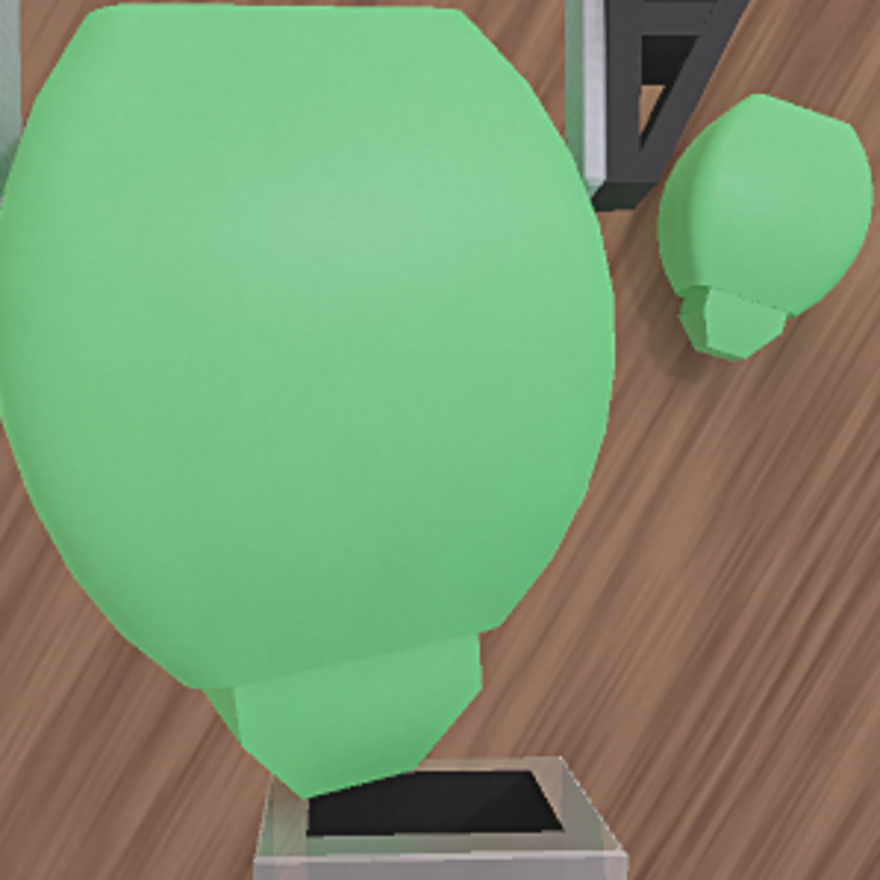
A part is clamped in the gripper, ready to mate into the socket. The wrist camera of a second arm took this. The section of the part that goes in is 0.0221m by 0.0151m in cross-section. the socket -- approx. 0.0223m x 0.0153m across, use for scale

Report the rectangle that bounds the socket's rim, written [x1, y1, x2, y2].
[306, 769, 565, 836]
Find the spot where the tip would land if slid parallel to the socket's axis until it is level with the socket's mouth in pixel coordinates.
(345, 796)
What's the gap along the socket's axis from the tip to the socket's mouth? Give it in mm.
2.8 mm
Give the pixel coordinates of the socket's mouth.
(428, 800)
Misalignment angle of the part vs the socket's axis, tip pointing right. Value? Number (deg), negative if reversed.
5
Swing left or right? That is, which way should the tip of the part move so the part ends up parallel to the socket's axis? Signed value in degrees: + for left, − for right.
5
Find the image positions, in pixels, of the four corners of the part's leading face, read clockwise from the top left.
(278, 767), (383, 741), (414, 769), (302, 799)
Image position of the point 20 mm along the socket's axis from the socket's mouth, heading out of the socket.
(428, 589)
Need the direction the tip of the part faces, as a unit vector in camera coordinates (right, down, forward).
[0.09, 0.96, 0.25]
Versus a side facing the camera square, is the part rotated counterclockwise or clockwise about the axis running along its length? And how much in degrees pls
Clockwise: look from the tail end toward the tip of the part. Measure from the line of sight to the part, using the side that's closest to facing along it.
counterclockwise, 18°
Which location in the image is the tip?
(345, 768)
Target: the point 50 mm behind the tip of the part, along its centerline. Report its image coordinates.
(285, 206)
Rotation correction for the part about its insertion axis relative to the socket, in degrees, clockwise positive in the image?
+20
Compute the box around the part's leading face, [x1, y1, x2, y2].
[278, 741, 414, 799]
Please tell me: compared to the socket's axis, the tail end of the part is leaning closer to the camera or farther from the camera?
closer
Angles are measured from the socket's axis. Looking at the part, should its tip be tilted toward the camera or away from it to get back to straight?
toward
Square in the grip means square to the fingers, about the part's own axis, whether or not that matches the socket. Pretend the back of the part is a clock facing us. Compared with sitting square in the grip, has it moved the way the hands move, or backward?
It has moved backward, 20°.
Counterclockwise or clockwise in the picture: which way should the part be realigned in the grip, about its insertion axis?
clockwise
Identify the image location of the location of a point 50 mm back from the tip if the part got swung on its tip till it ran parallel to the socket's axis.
(337, 213)
